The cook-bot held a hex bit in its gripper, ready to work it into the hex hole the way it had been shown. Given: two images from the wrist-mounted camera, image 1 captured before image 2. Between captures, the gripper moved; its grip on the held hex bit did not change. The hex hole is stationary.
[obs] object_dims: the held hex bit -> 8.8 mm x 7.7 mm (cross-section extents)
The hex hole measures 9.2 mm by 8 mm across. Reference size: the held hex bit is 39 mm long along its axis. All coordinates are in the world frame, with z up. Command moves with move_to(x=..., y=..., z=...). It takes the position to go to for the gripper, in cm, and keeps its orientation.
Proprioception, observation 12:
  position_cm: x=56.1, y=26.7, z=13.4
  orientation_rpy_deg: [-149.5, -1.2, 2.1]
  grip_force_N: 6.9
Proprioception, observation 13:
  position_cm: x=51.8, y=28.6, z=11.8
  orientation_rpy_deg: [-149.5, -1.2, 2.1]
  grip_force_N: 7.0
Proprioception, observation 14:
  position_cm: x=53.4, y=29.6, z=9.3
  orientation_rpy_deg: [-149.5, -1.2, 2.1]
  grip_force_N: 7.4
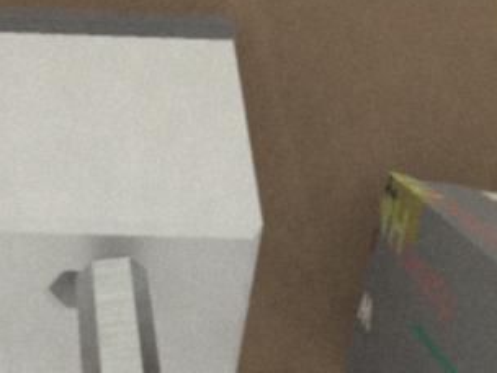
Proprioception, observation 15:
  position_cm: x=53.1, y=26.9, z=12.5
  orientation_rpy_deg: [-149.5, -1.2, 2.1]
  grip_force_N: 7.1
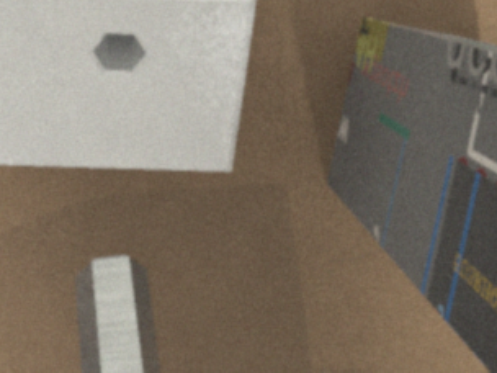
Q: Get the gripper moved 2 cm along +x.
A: move_to(x=55.1, y=26.9, z=12.5)

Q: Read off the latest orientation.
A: [-149.5, -1.2, 2.1]
